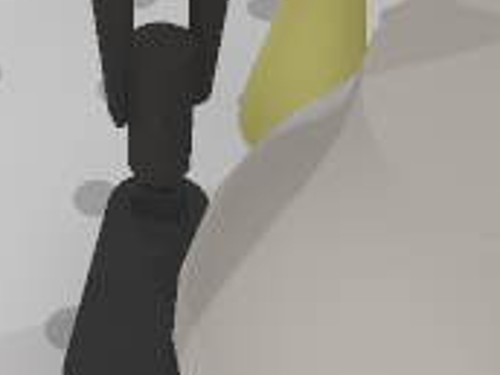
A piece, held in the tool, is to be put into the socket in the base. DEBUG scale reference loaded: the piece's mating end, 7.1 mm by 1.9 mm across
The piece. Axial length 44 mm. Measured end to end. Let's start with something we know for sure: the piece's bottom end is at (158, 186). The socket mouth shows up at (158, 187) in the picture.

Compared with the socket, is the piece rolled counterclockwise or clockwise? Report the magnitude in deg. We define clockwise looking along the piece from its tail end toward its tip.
Unclear from this view: probably between 11.0° clockwise and 17.0° counterclockwise. I'd look again from closer, or from another side.
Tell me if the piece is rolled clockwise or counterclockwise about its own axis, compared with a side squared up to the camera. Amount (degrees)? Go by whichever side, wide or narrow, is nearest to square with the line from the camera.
Can't tell exactly from this view: somewhere between 10.0° clockwise and 18.0° counterclockwise. A closer look or another angle would help.
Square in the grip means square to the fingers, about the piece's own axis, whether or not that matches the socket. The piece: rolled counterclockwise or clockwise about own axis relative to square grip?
Clockwise
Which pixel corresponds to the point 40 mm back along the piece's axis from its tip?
(161, 59)
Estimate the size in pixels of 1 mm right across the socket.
4.4
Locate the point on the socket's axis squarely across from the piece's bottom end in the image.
(158, 185)
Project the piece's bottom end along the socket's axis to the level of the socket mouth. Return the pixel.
(158, 187)
